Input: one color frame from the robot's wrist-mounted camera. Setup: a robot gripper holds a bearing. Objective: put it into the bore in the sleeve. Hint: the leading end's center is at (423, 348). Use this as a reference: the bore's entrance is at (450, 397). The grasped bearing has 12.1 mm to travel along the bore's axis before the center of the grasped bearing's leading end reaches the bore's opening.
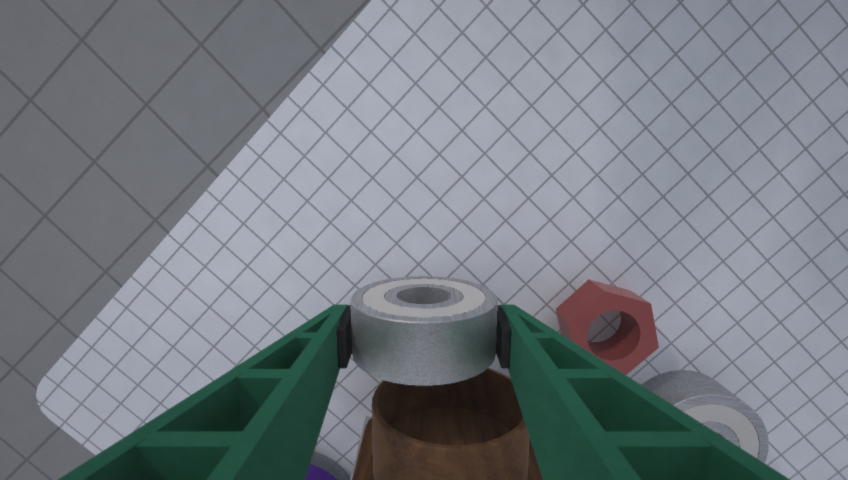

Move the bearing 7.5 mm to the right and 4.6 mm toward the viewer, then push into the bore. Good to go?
Yes. It's already straight, so go ahead.
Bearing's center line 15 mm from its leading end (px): (424, 298)
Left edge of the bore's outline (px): (377, 395)
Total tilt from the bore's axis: 0°
